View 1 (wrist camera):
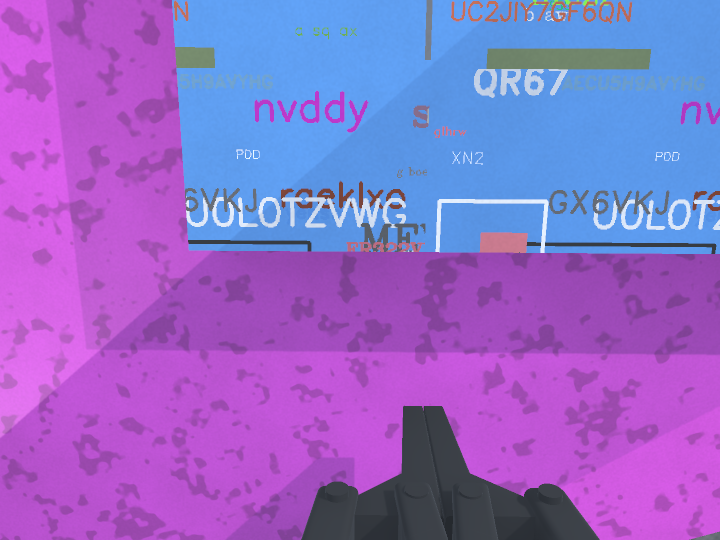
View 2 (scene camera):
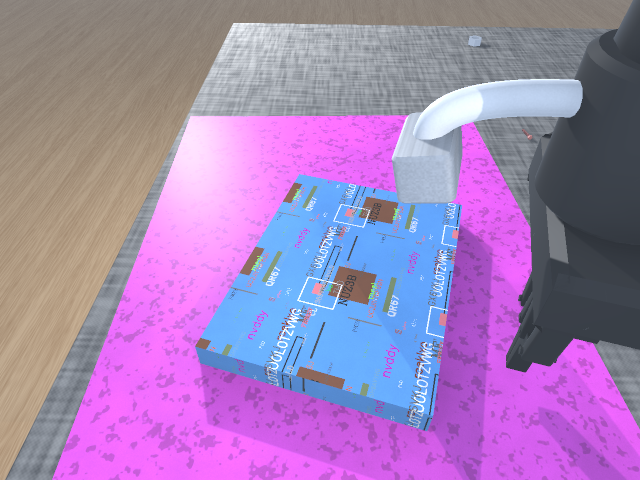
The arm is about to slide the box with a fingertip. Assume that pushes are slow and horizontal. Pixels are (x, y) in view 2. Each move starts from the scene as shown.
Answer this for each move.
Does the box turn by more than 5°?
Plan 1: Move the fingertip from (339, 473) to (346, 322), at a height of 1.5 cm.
No.
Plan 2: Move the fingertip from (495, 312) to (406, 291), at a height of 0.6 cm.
No.
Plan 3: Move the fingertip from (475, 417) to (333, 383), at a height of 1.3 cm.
Yes.
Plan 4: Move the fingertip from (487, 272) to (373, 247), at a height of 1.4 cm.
Yes.
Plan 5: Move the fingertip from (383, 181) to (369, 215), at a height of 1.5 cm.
No.
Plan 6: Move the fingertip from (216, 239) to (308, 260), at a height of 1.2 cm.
No.
